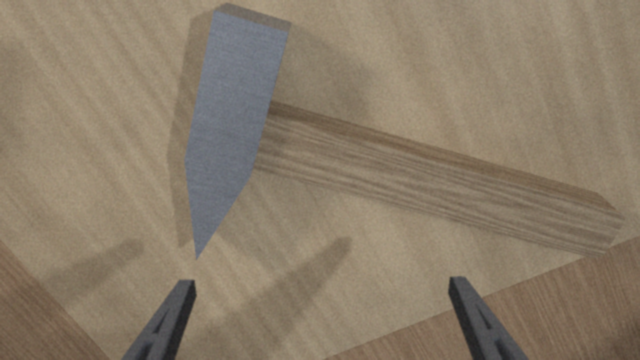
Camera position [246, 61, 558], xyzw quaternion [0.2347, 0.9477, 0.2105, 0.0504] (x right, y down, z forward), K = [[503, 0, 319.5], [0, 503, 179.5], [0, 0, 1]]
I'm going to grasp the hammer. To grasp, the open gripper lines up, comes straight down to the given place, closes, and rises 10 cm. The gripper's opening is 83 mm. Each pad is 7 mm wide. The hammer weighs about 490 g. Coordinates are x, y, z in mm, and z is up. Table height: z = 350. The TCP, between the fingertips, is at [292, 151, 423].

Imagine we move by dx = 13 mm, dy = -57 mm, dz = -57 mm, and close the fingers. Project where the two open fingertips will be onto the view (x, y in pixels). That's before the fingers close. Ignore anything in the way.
[119, 105] and [330, 102]

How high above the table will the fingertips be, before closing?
16 mm

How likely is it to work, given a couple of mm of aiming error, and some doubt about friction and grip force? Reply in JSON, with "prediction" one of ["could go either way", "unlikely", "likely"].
{"prediction": "likely"}
